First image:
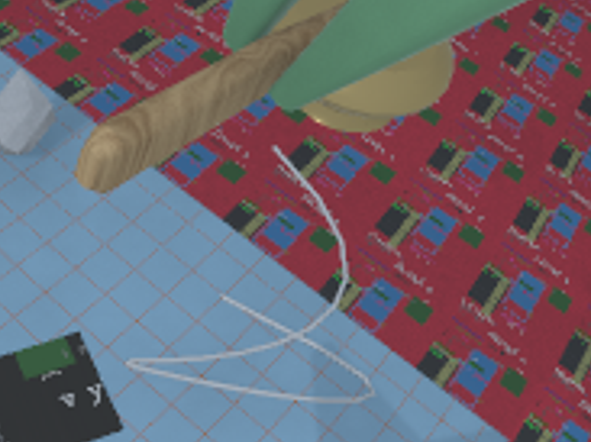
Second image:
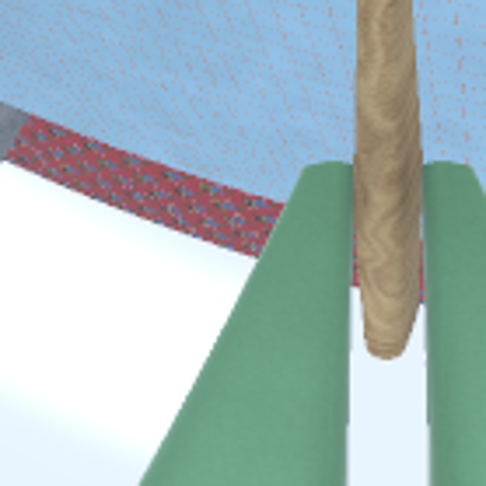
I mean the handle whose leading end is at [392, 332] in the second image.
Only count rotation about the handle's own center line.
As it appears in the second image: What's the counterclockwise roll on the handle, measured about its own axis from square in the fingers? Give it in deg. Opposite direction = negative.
-18

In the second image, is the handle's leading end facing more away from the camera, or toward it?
Away

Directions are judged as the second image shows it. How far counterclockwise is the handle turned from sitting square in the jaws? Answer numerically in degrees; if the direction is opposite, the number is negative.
-18
